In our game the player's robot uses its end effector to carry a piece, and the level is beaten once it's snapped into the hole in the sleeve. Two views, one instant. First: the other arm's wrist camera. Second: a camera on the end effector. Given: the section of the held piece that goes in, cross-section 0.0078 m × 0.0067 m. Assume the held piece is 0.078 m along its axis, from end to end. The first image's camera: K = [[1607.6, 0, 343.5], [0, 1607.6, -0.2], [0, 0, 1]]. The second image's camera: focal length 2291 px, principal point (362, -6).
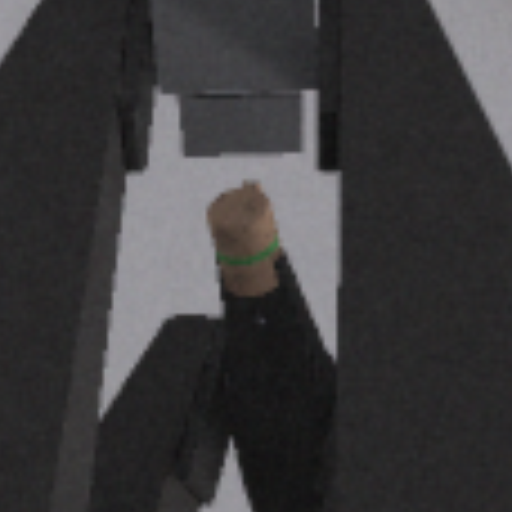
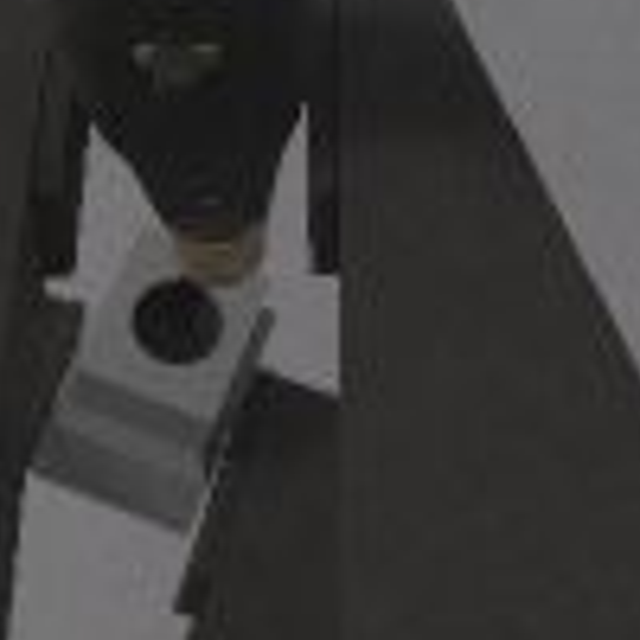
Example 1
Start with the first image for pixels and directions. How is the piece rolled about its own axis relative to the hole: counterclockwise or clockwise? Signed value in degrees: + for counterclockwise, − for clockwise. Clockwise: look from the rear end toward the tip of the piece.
20
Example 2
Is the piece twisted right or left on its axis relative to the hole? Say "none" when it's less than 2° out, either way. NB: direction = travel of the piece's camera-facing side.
Left
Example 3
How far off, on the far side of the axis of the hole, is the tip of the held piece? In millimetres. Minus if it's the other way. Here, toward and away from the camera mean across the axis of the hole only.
0.6
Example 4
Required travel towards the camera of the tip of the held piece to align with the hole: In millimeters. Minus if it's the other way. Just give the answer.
0.6
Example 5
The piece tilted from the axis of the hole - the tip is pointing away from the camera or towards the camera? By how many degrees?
8° away
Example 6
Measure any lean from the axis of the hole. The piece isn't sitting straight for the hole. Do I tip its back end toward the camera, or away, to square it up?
Away
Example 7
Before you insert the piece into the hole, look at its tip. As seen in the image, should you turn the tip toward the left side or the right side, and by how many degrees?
The right side, 9 degrees
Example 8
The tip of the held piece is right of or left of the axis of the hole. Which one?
Left
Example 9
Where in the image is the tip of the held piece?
(237, 206)
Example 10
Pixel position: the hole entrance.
(243, 107)
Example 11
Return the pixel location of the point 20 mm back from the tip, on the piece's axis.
(275, 349)
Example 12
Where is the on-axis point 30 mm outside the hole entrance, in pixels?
(255, 314)
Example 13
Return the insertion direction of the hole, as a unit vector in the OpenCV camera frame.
[0.00, -0.79, -0.61]
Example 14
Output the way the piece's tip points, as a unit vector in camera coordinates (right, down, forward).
[-0.17, -0.84, -0.51]
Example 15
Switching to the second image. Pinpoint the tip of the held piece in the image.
(220, 247)
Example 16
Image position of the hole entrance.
(177, 321)
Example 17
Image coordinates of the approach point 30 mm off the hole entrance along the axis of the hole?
(234, 148)
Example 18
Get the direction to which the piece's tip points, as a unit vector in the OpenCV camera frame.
[0.00, 0.46, 0.89]
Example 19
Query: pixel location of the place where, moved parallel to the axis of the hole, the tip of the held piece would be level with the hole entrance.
(194, 321)
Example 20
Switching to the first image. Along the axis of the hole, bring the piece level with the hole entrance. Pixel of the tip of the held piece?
(231, 104)
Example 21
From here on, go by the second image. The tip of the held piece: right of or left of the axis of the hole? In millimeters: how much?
1.3 mm right
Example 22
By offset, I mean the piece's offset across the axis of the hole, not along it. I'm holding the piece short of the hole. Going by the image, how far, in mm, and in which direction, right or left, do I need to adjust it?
1.3 mm, left
